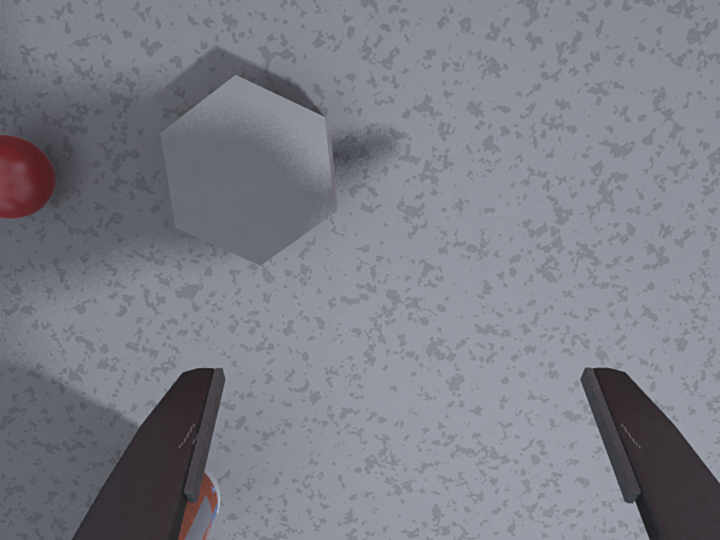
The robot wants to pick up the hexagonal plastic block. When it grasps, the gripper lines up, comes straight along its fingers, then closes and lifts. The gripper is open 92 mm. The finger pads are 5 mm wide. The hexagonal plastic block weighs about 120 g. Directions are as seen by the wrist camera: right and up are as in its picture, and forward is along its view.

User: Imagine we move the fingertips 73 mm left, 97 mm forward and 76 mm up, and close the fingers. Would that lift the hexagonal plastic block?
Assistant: No

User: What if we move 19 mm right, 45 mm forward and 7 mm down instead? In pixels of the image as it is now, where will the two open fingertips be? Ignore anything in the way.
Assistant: (313, 369) and (584, 368)

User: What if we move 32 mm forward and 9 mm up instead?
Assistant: (249, 324) and (541, 324)

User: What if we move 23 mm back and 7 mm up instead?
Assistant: (198, 360) and (623, 360)

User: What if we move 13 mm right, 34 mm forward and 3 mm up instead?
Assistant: (291, 342) and (579, 342)
